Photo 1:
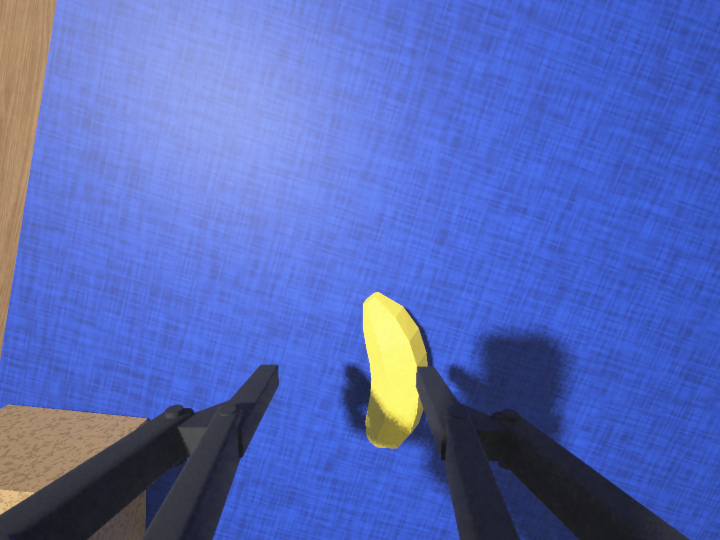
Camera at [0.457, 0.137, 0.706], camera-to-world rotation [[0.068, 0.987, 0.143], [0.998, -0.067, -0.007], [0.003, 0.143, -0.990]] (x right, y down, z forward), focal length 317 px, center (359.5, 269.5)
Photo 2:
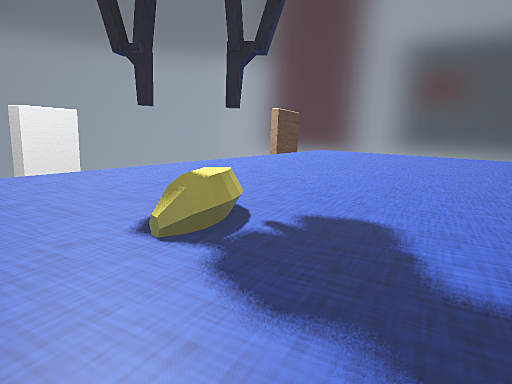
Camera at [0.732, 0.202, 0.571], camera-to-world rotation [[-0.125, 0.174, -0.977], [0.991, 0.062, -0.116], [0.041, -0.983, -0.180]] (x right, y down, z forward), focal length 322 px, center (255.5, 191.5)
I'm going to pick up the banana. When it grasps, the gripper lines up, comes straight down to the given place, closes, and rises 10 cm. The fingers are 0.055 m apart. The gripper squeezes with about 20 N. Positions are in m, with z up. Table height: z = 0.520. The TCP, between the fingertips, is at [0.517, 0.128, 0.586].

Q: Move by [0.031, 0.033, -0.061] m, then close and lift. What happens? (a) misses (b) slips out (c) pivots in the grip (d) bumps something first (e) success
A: e

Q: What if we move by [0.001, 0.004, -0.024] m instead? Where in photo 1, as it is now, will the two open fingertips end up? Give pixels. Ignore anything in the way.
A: [300, 354] and [416, 355]

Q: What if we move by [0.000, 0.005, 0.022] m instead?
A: [277, 405] and [443, 407]

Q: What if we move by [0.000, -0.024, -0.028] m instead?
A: [244, 351] and [357, 353]

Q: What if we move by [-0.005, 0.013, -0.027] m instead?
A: [318, 337] and [432, 338]
